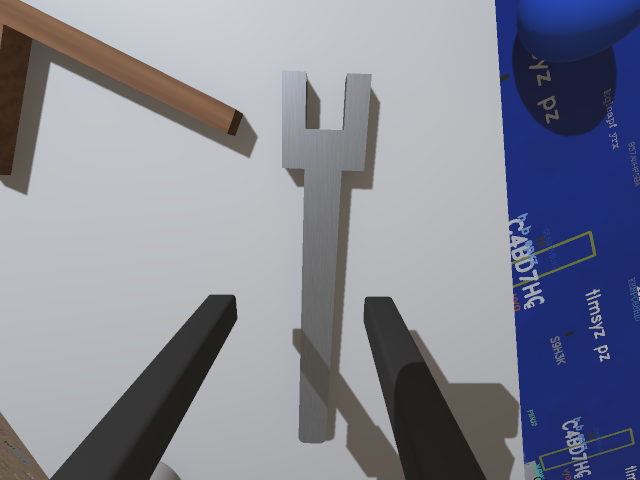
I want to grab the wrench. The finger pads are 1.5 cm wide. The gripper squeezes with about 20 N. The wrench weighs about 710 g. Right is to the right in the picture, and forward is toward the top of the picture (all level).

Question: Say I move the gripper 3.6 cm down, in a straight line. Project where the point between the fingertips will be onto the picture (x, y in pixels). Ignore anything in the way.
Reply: (304, 278)

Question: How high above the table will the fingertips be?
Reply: 2.1 cm

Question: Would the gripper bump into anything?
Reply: No.
